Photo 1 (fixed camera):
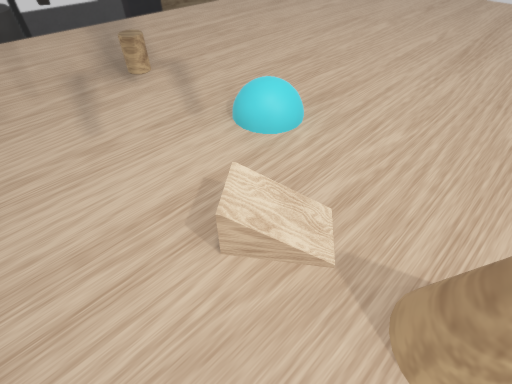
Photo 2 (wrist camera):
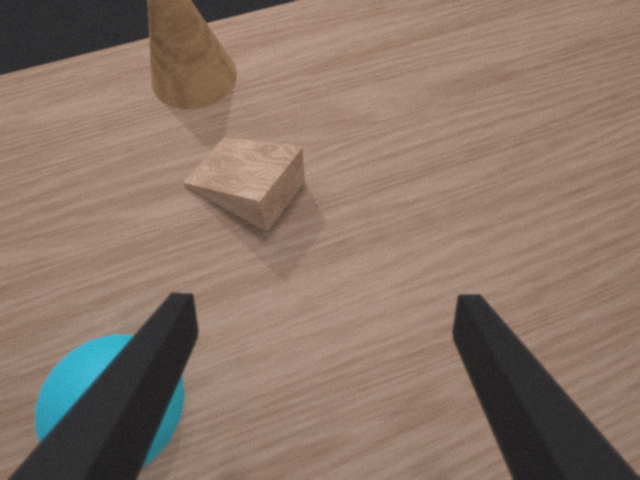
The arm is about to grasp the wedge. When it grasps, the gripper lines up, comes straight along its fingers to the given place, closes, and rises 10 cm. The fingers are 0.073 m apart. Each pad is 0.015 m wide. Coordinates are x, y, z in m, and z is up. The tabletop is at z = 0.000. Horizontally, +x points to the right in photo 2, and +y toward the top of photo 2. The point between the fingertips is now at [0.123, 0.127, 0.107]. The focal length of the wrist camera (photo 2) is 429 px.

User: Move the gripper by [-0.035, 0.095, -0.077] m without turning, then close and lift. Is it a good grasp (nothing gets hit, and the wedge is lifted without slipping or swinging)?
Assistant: No

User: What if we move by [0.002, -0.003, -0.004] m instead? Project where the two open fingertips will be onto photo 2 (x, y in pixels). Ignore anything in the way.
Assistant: [204, 328] and [457, 329]

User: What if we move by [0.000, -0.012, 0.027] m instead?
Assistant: [155, 332] and [497, 334]

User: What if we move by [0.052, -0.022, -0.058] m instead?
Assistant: [365, 412] and [558, 414]

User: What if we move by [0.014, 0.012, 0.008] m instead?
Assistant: [243, 263] and [506, 264]

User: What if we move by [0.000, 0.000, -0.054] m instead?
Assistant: [232, 352] and [417, 353]

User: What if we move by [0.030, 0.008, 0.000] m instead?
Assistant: [302, 286] and [554, 287]

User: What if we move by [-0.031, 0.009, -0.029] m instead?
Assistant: [135, 312] and [341, 313]
